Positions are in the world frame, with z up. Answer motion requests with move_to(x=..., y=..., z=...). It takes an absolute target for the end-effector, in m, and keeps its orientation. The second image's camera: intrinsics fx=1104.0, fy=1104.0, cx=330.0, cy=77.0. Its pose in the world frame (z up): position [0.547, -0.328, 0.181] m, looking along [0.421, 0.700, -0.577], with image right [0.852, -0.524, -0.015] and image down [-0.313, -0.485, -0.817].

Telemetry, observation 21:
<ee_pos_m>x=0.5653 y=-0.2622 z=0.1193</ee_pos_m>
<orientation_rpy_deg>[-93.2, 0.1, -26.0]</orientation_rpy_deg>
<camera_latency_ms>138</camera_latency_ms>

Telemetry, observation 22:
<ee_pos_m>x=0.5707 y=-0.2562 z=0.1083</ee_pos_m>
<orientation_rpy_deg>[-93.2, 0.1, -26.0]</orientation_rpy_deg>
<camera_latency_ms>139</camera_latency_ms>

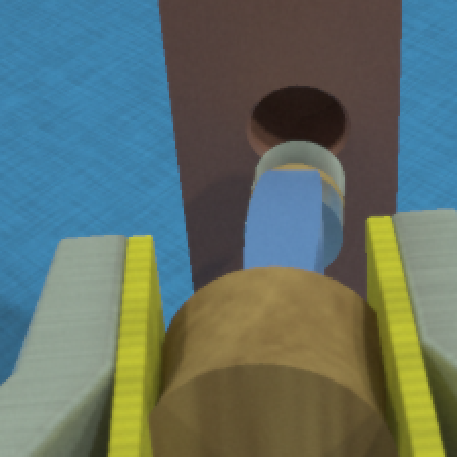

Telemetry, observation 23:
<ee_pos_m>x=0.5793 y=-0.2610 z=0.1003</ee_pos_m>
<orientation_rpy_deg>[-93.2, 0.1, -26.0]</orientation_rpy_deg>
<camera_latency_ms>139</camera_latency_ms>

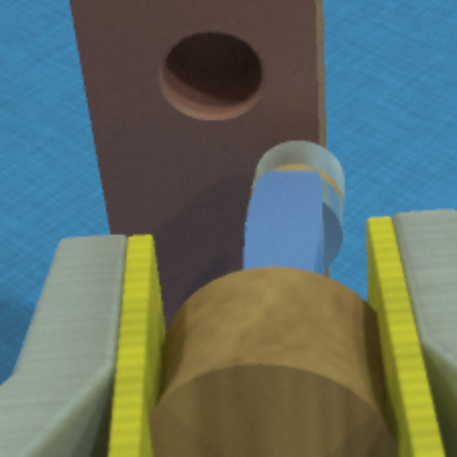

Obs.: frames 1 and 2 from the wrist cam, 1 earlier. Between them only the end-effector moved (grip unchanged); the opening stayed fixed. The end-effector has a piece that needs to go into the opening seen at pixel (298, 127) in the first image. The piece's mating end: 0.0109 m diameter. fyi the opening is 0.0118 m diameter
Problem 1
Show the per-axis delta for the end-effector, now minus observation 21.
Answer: x=0.0140 y=0.0012 z=-0.0190
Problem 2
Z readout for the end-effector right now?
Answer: 0.1003
